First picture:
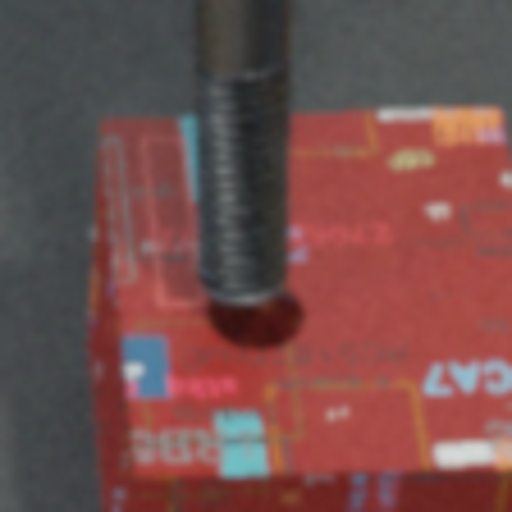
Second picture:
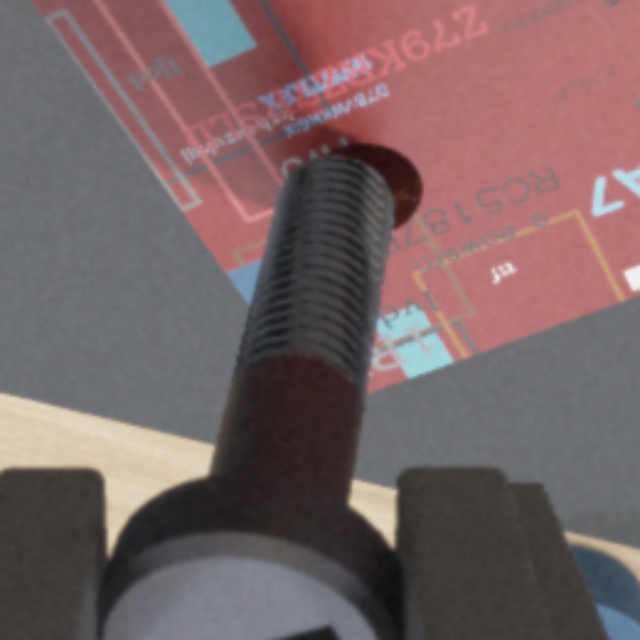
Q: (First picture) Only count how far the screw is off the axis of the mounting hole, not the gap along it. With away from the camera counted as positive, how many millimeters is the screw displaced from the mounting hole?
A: 2.3 mm

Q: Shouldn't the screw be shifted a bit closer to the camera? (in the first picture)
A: Yes

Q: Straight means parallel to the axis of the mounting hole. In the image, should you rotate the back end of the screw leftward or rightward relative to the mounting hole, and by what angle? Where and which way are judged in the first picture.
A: Rightward, 5°

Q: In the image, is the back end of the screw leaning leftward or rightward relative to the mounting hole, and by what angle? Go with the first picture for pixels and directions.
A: Leftward, 5°

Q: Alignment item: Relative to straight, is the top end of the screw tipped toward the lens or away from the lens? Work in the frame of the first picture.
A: The top end is tipped 11° away from the lens.

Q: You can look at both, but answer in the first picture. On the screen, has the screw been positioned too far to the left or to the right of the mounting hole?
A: It has been positioned too far to the left.

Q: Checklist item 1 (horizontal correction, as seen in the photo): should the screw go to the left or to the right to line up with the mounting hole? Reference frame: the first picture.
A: Right

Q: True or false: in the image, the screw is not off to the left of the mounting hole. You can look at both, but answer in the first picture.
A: False
